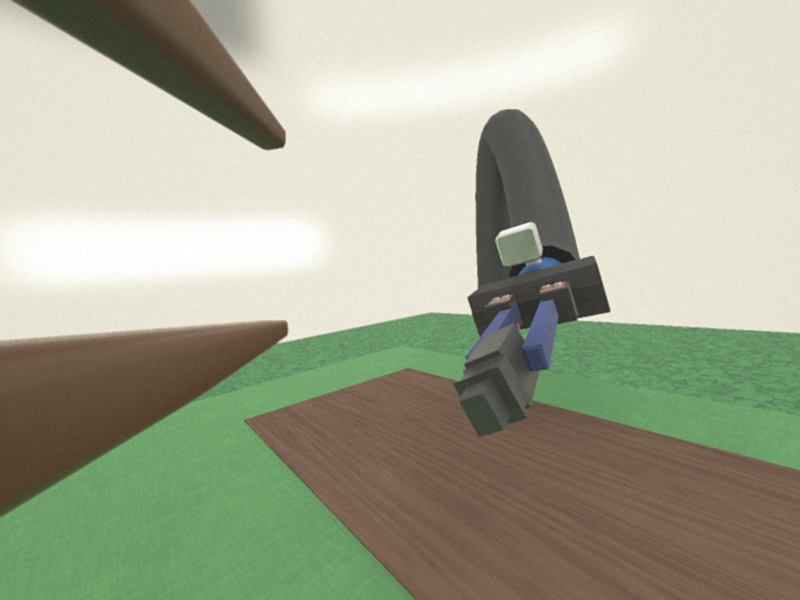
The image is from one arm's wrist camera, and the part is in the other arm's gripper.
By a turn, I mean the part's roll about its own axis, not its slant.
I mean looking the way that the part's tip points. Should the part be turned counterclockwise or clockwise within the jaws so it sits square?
Counterclockwise
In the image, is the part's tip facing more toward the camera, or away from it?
Toward
